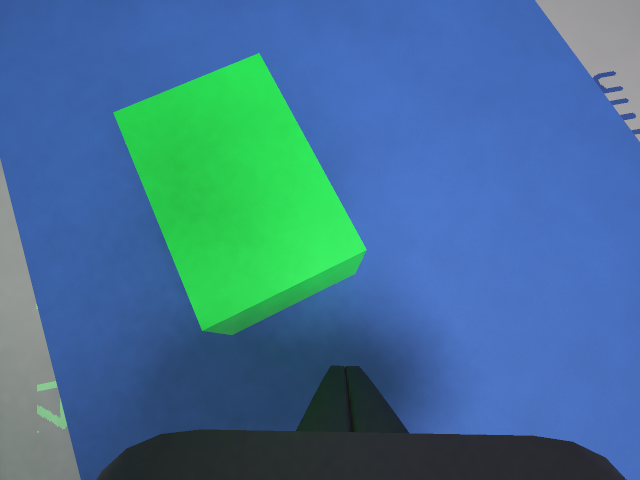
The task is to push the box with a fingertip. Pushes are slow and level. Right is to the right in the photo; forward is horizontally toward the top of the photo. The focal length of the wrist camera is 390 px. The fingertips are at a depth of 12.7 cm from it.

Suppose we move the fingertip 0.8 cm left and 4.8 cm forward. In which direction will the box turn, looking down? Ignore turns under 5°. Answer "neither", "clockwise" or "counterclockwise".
counterclockwise

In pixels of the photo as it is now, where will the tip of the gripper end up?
[320, 230]

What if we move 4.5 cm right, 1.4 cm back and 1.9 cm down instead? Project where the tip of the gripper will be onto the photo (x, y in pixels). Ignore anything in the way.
[466, 407]
